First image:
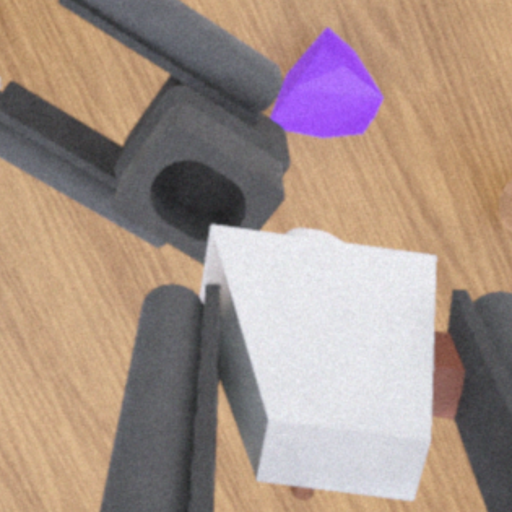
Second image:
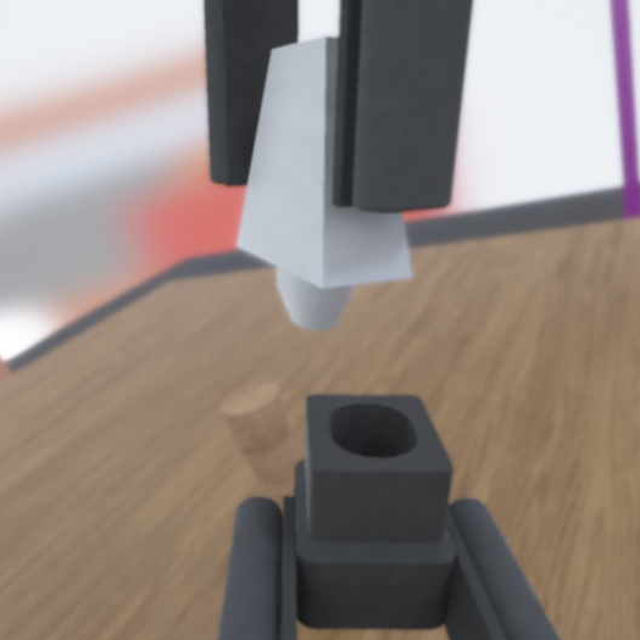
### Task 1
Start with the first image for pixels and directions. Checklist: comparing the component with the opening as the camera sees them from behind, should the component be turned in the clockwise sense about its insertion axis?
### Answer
Yes
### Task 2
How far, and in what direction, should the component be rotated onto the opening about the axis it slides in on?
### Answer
26 degrees clockwise
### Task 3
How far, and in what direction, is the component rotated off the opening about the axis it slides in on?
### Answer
26 degrees counterclockwise
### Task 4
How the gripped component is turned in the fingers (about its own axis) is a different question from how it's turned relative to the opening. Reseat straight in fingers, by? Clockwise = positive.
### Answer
-7°
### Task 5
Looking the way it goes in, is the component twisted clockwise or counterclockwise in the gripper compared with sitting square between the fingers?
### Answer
It's twisted clockwise in the gripper.
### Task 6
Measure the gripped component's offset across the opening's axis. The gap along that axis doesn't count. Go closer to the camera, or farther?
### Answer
Closer.
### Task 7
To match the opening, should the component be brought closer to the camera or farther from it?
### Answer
Closer
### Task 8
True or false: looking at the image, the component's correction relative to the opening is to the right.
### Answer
False
